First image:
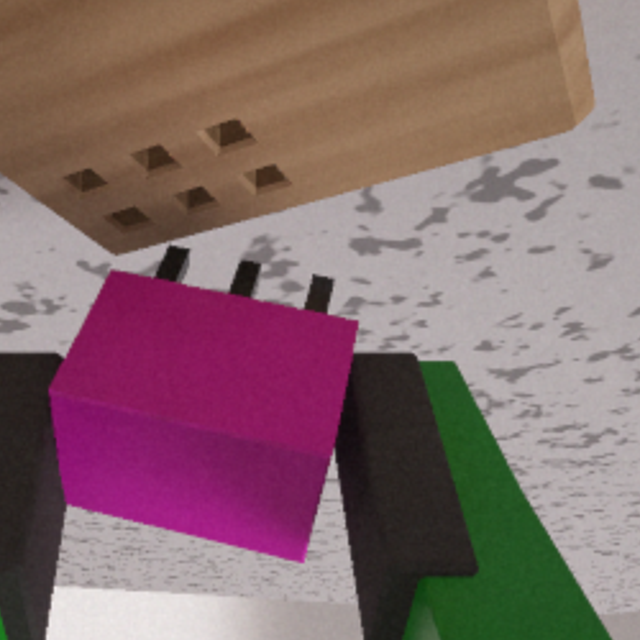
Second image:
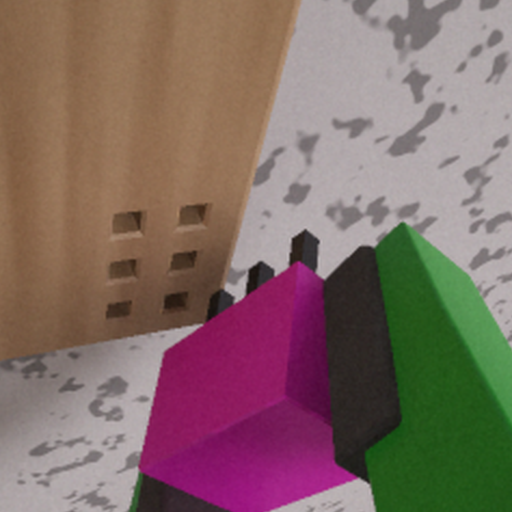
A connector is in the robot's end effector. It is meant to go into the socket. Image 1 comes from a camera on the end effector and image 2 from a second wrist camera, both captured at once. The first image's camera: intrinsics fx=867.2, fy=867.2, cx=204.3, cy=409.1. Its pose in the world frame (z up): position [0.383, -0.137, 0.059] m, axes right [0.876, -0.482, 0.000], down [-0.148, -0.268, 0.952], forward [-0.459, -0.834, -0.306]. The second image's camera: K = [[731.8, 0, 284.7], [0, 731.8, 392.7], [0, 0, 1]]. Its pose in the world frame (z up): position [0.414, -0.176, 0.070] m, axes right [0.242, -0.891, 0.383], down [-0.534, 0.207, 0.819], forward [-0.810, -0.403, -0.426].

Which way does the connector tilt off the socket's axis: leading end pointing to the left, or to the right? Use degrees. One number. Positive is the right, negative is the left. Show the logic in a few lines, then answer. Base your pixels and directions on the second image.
Leading end at (284, 285)
20 mm back along its center line: (269, 414)
If it were straight, that would be at (348, 411)
The difference has a component of 73.9 px to the left
At about 8.48 px/mm, that's 73.9 / 8.48 = 8.7 mm
Its rear end leans asin(8.7 / 20) = 26° that way, so its leading end points to the right
=> 26
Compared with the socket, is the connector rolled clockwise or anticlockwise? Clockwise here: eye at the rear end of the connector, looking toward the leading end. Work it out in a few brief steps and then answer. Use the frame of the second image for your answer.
Across its leading end, its midline runs from (254, 264) to (312, 304)
Matched to the socket, that would run from (245, 276) to (322, 294)
So it's rolled about 29° clockwise
=> Clockwise
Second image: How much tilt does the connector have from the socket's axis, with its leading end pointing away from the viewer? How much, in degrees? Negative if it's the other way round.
12
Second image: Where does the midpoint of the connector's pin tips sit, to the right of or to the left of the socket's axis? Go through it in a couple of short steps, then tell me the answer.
Leading end at (284, 285), socket at (154, 267)
Gap along the axis ≈ 6.2 mm
Pushed straight in, it lands at (267, 250)
Its miss has a component of 109.2 px to the right
Scale that way ≈ 7.67 px/mm
Offset = 109.2 / 7.67 = 14.2 mm
=> Right
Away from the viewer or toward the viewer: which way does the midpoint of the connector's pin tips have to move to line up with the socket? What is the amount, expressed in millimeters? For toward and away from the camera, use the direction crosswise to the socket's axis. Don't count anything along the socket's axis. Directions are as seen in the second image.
Toward, 6.6 mm
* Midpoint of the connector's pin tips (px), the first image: (246, 297)
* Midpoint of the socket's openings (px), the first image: (174, 182)
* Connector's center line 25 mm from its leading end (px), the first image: (188, 467)
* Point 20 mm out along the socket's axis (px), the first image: (172, 371)
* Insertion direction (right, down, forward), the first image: [0.00, -0.95, 0.31]
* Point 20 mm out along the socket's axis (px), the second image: (208, 397)
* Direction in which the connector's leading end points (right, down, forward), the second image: [0.09, -0.83, 0.55]
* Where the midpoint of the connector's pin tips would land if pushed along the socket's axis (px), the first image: (246, 248)
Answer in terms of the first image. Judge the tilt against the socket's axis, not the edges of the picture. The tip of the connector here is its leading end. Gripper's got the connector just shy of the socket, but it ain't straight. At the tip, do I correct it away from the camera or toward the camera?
Toward
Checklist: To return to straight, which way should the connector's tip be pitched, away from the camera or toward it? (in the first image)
The tip should be pitched 25° toward the camera.
